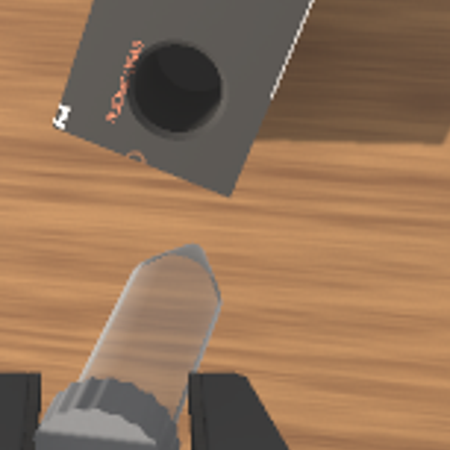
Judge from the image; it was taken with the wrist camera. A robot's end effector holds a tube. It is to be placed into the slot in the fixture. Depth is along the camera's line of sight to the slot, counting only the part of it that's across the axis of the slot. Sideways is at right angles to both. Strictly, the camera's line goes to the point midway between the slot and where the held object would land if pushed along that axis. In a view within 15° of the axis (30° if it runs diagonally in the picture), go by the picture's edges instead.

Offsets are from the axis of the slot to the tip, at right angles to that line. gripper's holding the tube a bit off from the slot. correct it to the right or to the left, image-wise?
to the left

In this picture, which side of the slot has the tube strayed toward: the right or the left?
It has strayed toward the right.

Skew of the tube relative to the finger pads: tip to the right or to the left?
Right

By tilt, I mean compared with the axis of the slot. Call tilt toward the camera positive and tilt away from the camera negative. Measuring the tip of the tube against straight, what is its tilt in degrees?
+6.8°

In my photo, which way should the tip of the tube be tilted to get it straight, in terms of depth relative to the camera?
Away from the camera

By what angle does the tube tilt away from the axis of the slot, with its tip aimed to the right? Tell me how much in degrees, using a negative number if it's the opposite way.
1.8

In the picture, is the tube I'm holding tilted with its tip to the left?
No

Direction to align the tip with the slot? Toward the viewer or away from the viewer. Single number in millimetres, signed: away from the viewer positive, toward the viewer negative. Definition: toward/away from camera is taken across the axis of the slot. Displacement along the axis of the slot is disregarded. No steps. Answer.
-12.9
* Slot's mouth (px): (176, 91)
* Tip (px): (193, 253)
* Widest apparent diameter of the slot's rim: 91 px
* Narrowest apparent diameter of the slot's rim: 86 px
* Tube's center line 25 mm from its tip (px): (155, 337)
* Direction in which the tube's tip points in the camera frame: [0.27, -0.58, 0.77]
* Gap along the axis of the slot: 30.2 mm
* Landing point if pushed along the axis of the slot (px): (218, 184)
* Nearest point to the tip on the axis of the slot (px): (146, 151)
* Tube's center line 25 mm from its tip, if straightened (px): (167, 324)
